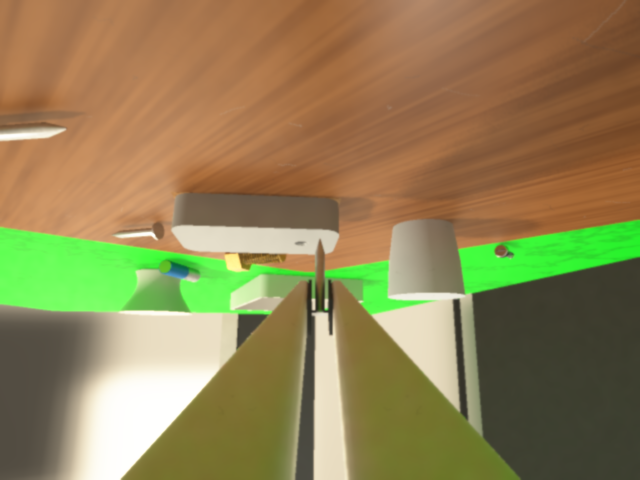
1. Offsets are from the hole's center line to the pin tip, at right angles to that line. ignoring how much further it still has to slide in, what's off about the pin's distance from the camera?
it's too close
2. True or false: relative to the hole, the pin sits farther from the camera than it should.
False
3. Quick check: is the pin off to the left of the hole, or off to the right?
It's off to the right.
